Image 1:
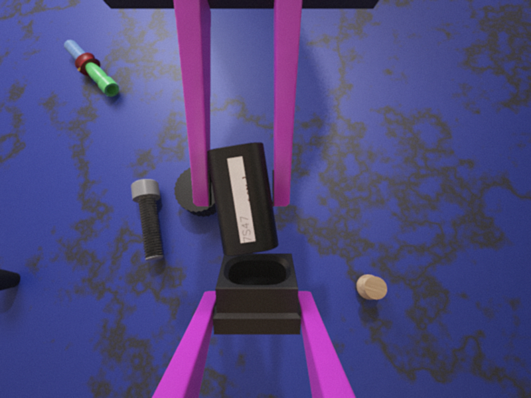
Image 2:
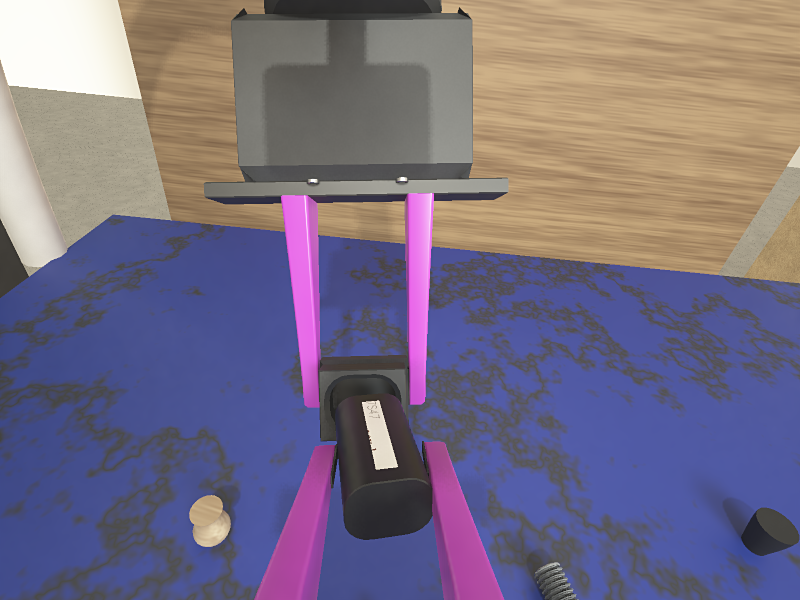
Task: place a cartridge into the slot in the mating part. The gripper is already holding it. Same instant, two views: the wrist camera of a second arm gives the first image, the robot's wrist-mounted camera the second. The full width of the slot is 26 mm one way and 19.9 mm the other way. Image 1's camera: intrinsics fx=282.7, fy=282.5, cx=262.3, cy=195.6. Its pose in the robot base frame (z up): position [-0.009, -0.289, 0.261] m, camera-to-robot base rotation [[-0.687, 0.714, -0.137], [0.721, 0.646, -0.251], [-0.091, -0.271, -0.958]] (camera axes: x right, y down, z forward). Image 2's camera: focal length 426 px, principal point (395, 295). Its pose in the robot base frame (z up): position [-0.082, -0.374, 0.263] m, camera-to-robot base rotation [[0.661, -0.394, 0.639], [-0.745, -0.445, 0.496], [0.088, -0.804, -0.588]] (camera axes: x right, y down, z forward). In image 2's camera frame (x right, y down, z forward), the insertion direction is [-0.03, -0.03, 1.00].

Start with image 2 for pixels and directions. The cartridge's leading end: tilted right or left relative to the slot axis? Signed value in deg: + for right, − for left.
-11
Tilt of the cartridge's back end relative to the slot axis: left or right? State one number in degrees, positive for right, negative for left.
11
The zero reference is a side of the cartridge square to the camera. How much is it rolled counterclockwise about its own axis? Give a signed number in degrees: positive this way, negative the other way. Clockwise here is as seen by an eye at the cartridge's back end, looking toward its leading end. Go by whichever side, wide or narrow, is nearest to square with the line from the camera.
-10
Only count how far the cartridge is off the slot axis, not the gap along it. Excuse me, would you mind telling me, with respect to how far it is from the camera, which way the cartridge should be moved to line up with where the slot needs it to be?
Nearer the camera
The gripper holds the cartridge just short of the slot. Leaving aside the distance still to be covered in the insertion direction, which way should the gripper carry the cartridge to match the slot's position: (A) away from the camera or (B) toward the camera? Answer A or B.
B
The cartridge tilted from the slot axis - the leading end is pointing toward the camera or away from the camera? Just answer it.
Toward
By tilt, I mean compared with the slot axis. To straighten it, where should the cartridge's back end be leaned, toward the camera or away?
It should be leaned toward the camera.
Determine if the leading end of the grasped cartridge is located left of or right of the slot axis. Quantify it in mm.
Right, 2.9 mm
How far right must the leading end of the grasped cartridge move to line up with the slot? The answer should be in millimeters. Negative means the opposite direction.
-2.9
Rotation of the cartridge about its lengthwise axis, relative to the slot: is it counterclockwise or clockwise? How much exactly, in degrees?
0°
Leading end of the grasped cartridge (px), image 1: (251, 248)
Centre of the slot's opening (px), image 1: (257, 268)
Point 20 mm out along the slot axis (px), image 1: (257, 228)
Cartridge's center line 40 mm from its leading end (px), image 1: (237, 158)
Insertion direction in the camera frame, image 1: [0.00, 0.95, 0.32]
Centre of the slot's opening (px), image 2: (362, 405)
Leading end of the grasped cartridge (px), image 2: (369, 416)
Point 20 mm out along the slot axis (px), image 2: (360, 421)
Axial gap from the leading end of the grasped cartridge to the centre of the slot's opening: 9.4 mm
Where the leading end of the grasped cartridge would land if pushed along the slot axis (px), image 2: (369, 409)
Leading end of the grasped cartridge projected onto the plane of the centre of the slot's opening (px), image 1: (251, 266)
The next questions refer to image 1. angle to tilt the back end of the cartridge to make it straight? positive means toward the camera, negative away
+16°
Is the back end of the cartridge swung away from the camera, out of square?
Yes
